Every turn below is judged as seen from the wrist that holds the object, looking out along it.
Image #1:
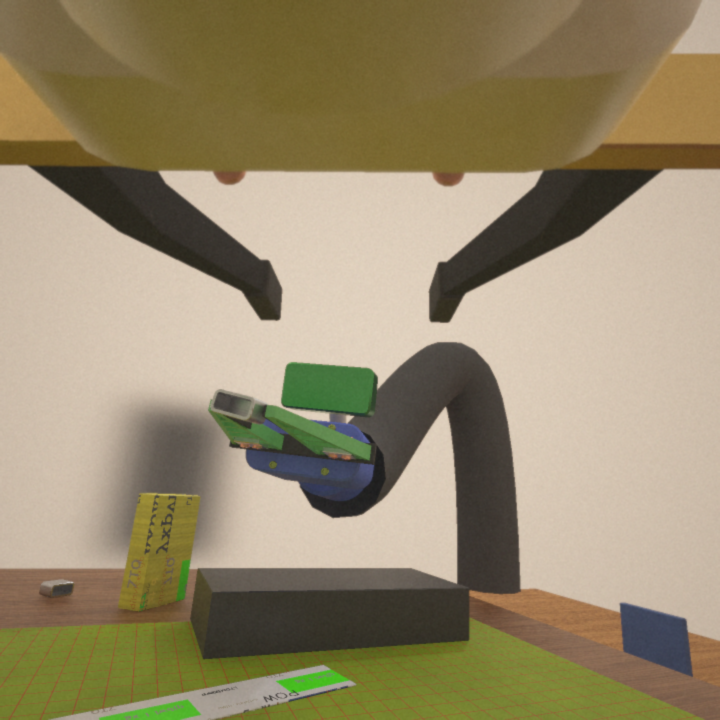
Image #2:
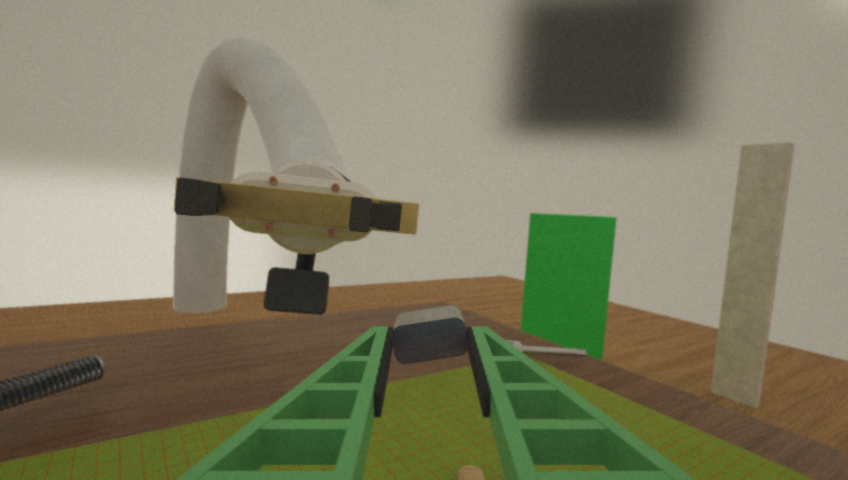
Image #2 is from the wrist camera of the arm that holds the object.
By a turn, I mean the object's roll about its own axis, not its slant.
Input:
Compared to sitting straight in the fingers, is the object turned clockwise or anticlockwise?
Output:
anticlockwise
